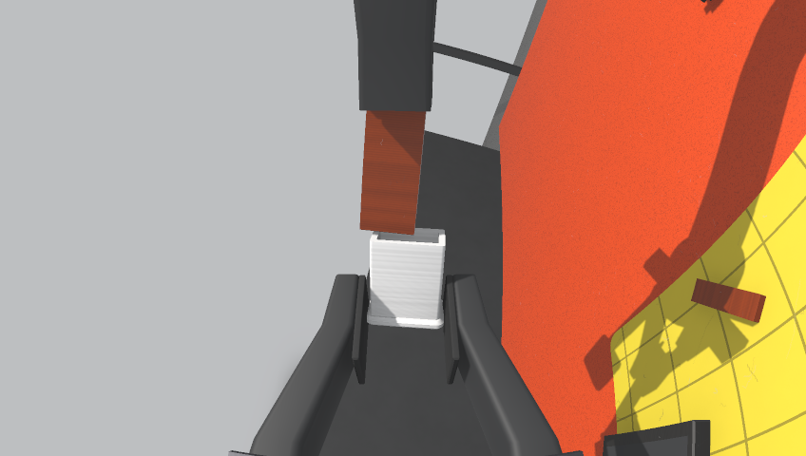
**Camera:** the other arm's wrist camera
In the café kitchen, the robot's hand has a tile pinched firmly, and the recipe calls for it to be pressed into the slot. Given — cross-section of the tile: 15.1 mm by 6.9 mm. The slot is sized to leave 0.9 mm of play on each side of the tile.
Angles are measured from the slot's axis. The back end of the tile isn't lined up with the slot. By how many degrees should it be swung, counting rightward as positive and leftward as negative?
-3°

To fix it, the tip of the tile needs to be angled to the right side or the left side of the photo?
It needs to be angled to the right side.

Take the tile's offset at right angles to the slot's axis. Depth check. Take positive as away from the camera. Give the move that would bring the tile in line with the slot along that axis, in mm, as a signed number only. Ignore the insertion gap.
-2.0

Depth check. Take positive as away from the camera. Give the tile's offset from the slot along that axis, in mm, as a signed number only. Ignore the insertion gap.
+2.0

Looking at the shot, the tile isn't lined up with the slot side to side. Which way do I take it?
Right

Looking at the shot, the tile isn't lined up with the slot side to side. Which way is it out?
Left

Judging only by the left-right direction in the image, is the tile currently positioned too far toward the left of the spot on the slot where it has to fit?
Yes
